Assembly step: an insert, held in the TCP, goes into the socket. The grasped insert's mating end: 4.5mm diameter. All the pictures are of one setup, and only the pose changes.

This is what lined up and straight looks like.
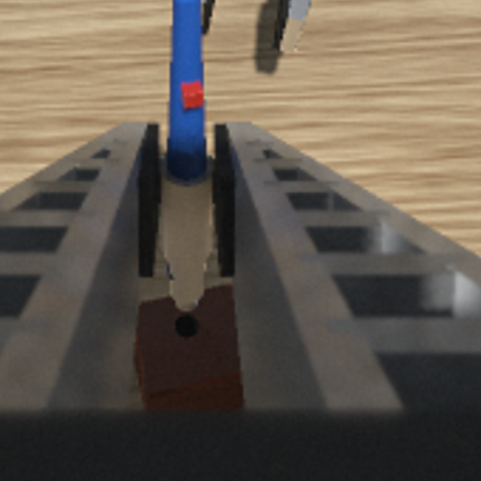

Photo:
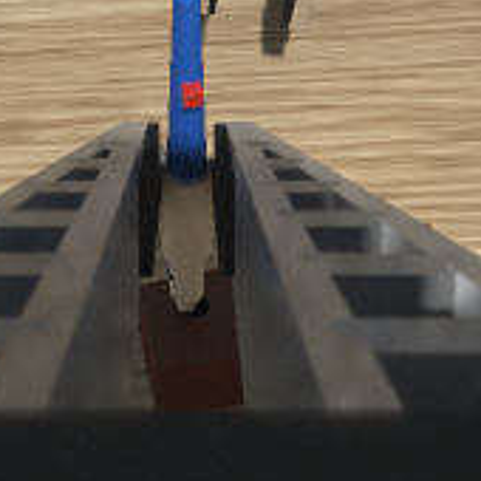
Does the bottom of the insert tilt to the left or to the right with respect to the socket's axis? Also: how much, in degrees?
0°

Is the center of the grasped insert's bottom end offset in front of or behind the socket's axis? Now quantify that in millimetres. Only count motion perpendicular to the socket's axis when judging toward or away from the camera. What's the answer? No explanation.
0 mm

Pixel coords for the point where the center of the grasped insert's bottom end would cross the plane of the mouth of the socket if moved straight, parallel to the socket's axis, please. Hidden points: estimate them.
(186, 306)

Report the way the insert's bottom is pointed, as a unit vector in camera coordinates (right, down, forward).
[0.00, 0.75, 0.67]
